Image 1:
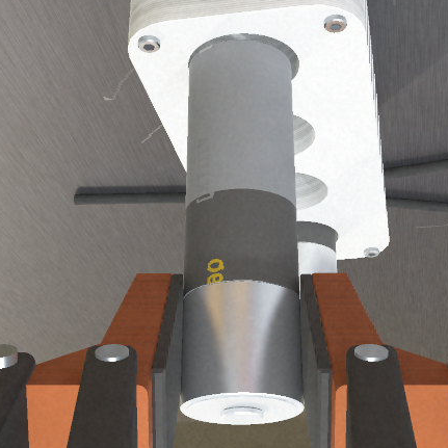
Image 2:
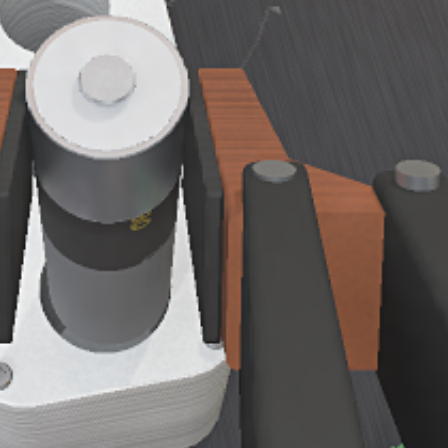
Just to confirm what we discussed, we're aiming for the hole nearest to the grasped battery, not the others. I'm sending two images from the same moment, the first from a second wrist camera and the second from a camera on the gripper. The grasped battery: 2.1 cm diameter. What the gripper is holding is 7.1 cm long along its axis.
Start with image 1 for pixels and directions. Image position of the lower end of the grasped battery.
x=240, y=68

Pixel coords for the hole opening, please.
x=243, y=66

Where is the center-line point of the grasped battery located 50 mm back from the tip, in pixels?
x=241, y=299

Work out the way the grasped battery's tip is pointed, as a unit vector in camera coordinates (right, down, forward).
[-0.01, -0.87, 0.49]

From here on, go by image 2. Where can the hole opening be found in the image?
x=105, y=286

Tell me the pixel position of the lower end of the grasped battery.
x=109, y=284

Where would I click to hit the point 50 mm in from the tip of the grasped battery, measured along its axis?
x=107, y=153

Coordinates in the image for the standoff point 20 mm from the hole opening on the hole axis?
x=104, y=240

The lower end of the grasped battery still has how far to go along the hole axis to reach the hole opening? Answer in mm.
0.2 mm

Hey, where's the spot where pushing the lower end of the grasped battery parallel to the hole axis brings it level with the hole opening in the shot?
x=109, y=284

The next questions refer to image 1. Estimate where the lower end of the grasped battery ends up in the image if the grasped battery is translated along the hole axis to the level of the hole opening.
x=240, y=67
